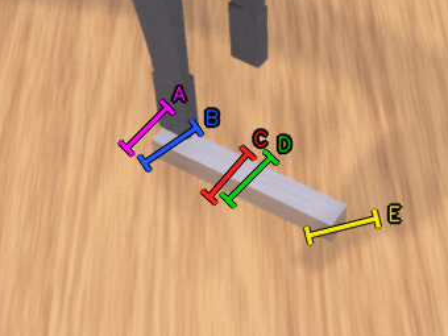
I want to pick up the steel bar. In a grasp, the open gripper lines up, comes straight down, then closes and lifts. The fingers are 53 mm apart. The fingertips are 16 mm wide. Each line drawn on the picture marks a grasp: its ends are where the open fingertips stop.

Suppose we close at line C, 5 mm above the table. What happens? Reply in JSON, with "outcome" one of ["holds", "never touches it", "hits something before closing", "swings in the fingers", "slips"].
{"outcome": "holds"}
